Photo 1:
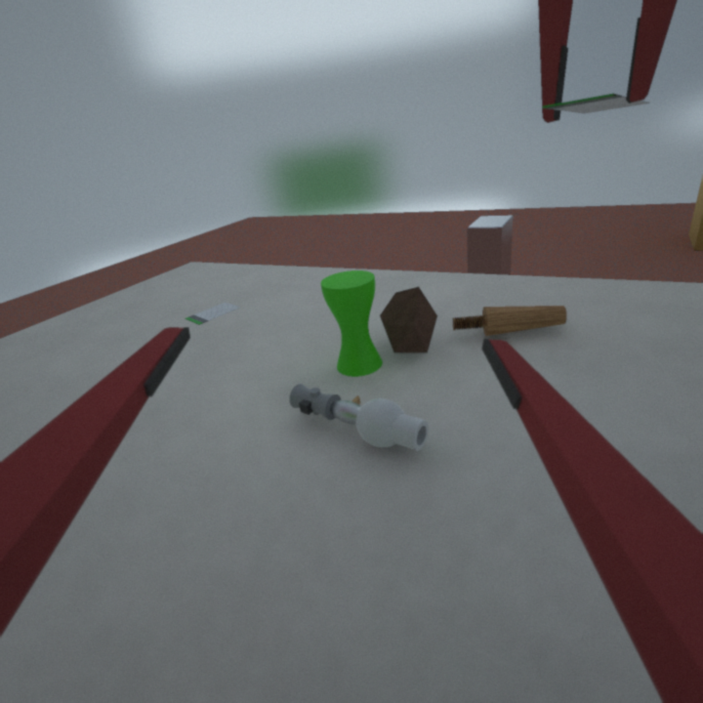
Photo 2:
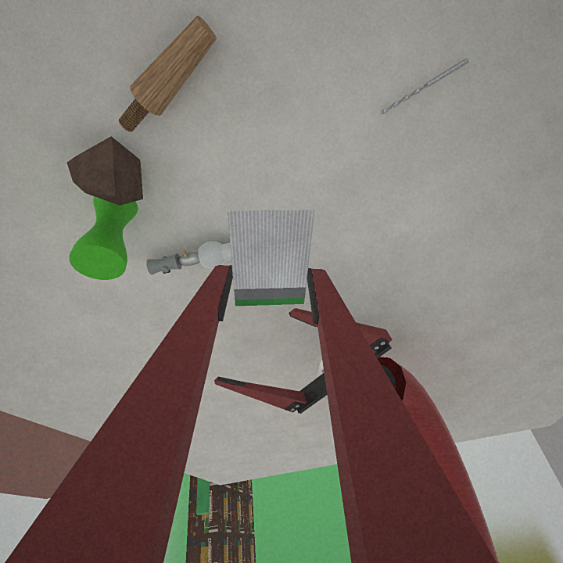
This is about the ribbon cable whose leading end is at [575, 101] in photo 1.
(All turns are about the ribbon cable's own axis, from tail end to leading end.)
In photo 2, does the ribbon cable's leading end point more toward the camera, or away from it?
away
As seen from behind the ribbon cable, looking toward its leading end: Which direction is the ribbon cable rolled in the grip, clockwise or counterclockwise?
counterclockwise
